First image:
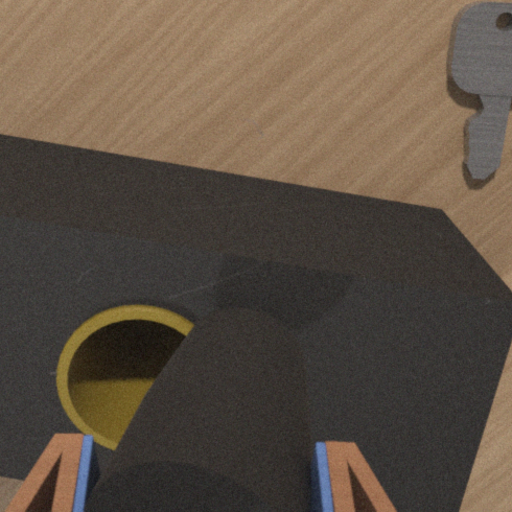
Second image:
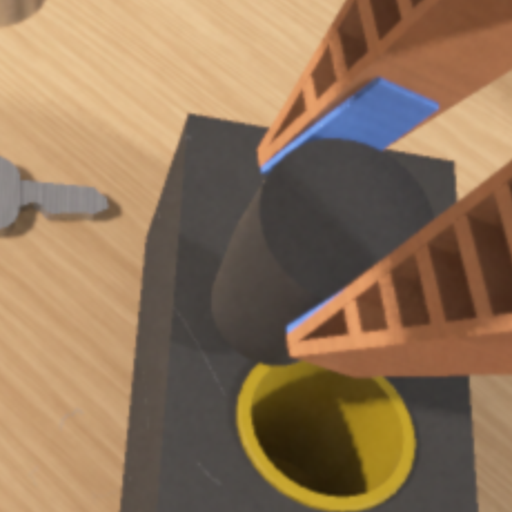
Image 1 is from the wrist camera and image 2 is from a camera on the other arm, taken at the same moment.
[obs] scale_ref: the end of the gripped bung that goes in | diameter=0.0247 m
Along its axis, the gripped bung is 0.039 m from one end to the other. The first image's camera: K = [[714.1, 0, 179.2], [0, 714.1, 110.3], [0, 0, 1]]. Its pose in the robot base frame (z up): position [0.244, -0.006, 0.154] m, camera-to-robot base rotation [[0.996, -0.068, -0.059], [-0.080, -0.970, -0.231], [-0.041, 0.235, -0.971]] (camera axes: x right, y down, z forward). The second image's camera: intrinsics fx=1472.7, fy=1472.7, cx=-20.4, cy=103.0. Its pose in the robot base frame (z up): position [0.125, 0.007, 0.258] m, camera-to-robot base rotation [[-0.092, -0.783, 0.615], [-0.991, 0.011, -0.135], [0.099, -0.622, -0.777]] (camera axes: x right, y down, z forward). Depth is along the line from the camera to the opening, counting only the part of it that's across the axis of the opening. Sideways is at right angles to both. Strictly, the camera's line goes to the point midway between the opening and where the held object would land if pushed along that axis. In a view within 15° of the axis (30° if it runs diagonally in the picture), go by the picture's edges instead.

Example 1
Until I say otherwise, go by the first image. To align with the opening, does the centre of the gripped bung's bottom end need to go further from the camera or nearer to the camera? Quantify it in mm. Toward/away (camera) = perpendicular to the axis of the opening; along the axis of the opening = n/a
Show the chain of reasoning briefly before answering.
The first image: tip at (243, 363), opening at (139, 384)
The second image: tip at (270, 307), opening at (327, 423)
Let g be the gap along the axis, d the offset away from the first image's camera, and s the offset to the right in the first image
s ≈ 17.4 mm
In the first image it looks -5.6 mm out along the axis: 0.57 g + 0.81 d - 0.09 s = -5.6
In the second image it looks -17.5 mm across the axis (right is positive): 0.83 d - 0.56 s = -17.5
Solving: g = 6.2 mm, d = -9.3 mm
Final answer: 9.3 mm further
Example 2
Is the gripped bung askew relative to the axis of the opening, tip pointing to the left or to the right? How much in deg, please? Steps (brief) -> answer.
Tip at (243, 363)
30 mm back along its center line: (204, 504)
If it were straight, that would be at (255, 507)
The difference has a component of 50.5 px to the left
At about 8.24 px/mm, that's 50.5 / 8.24 = 6.1 mm
Its rear end leans asin(6.1 / 30) = 12° that way, so its tip points to the right
Final answer: 12° right
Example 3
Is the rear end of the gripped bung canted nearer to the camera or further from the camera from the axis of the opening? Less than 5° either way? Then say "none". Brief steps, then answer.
If it were straight, the gripped bung would be seen about 33° from end-on
It's seen about 35° from end-on
Its rear end leans 35 - 33 = 2° further from the camera, so its tip points nearer to the camera
Final answer: none
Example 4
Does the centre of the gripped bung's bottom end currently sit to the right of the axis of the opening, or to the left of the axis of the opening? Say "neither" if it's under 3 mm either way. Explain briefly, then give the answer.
Tip at (243, 363), opening at (139, 384)
Gap along the axis ≈ 6.3 mm
Pushed straight in, it lands at (242, 342)
Its miss has a component of 100.9 px to the right
Scale that way ≈ 5.81 px/mm
Offset = 100.9 / 5.81 = 17.4 mm
Final answer: Right
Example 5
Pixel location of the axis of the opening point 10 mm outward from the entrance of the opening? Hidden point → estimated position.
(133, 422)
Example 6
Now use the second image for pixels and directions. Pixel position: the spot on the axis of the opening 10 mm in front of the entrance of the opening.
(345, 395)
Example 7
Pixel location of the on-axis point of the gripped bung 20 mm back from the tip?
(307, 265)
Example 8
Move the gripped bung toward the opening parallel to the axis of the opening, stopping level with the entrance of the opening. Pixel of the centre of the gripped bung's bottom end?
(260, 326)
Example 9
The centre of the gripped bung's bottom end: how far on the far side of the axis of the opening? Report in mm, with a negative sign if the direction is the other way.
10.2
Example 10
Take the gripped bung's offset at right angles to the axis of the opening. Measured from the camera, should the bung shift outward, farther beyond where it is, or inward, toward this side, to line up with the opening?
Inward
